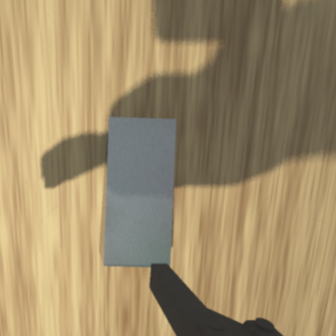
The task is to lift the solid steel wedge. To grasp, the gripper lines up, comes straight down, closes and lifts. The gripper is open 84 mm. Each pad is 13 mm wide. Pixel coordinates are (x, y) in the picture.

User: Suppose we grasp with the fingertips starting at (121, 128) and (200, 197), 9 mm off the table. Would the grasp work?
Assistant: No
